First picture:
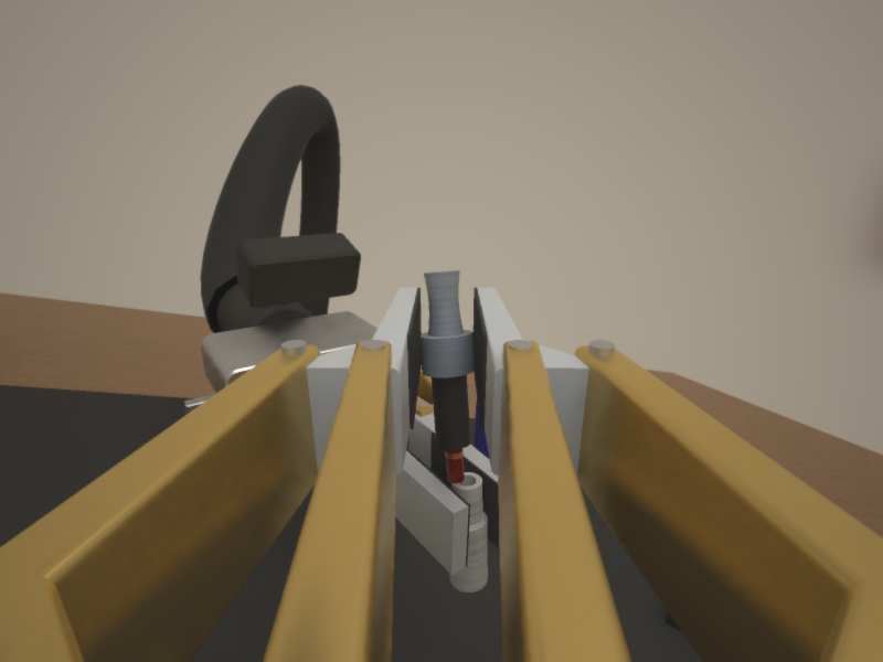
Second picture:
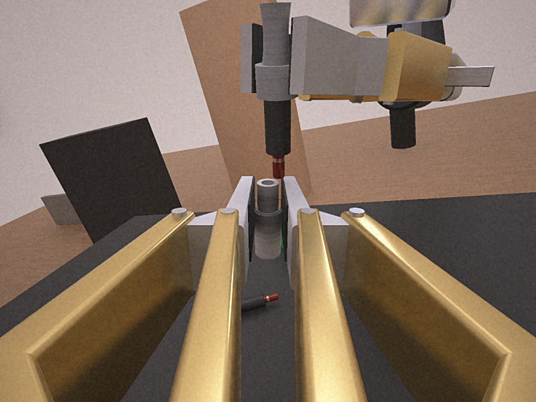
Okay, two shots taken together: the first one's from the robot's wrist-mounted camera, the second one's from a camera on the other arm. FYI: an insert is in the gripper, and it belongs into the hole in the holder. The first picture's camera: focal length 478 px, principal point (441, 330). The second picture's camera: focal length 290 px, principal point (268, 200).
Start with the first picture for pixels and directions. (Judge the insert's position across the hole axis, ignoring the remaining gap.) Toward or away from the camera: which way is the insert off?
Toward the camera
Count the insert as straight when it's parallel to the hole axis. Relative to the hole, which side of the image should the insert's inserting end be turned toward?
Left
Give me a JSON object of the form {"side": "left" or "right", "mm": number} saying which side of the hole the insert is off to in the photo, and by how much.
{"side": "left", "mm": 3}
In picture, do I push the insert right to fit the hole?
Yes
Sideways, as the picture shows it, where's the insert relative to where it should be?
Too far left
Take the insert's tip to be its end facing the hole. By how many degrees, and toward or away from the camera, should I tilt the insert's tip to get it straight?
7 degrees, away from the camera.
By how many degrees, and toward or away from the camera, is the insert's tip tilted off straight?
7 degrees, toward the camera.
